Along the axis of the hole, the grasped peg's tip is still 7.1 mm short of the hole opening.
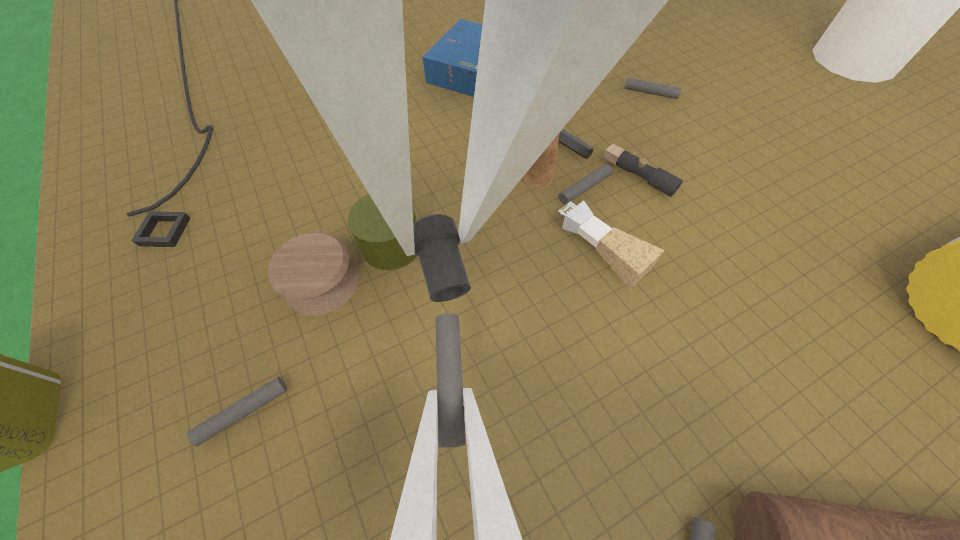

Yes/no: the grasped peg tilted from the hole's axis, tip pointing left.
No
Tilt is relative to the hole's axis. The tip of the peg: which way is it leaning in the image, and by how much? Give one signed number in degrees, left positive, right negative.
-12°
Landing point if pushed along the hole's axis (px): (441, 298)
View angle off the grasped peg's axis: 66°
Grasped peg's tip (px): (447, 318)
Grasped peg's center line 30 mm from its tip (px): (450, 413)
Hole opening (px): (450, 293)
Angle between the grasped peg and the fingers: 45°
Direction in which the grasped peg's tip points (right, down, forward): [-0.08, -0.86, 0.51]
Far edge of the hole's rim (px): (451, 298)
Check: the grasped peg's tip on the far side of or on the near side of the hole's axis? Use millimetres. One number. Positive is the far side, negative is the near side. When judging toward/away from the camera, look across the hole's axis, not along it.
2.6
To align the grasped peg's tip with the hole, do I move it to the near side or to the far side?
Near side
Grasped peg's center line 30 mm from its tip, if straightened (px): (473, 410)
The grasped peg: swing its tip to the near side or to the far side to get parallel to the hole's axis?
Near side
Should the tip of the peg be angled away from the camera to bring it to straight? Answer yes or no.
no
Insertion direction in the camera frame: [-0.30, -0.89, 0.35]
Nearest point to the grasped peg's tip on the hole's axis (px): (456, 313)
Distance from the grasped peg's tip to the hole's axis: 4.2 mm
